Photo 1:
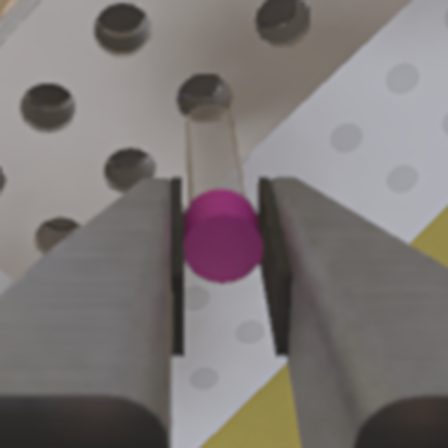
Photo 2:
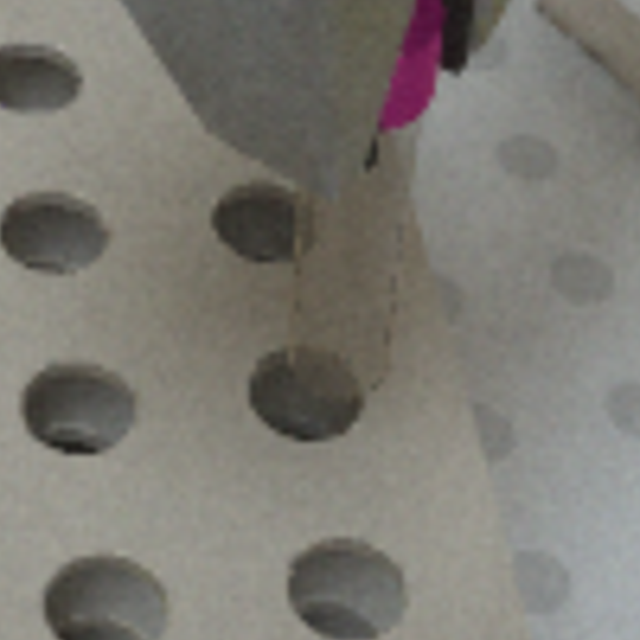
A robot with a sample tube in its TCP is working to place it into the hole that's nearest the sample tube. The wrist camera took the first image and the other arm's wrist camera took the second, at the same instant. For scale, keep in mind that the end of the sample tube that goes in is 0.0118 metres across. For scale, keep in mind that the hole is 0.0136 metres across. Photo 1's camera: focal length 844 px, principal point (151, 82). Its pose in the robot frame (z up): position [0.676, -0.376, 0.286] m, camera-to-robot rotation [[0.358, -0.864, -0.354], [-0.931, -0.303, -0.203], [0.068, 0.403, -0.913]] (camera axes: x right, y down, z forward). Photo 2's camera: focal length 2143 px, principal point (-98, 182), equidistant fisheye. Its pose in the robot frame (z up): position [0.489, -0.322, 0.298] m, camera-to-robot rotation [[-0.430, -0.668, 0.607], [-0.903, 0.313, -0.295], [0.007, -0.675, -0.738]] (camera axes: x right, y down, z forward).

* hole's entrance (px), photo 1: (204, 98)
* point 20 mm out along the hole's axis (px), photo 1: (215, 135)
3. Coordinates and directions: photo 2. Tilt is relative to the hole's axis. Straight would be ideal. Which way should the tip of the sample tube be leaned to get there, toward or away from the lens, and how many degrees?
Toward the lens, 3°
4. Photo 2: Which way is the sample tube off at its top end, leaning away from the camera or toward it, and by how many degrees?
Toward the camera, 3°
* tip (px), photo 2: (338, 362)
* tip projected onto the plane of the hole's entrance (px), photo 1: (204, 109)
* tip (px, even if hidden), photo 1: (209, 124)
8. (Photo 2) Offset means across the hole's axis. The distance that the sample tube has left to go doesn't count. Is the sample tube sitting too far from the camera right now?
No
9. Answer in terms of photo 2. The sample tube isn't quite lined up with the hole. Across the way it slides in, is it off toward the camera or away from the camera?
toward
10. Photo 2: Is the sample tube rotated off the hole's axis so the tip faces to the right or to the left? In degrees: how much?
5° right
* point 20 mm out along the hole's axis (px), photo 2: (333, 284)
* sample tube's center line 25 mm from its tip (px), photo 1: (214, 170)
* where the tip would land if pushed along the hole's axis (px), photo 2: (327, 405)
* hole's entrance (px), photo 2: (306, 392)
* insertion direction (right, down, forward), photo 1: [-0.07, -0.40, 0.91]
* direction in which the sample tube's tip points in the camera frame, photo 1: [0.02, -0.35, 0.94]
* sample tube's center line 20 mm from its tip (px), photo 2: (349, 252)
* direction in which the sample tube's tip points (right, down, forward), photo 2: [0.10, 0.66, 0.75]
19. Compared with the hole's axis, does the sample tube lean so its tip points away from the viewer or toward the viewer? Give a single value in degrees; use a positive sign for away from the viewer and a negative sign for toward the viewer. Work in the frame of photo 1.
5
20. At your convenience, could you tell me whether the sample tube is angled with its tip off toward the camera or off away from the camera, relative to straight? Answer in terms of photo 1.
Away
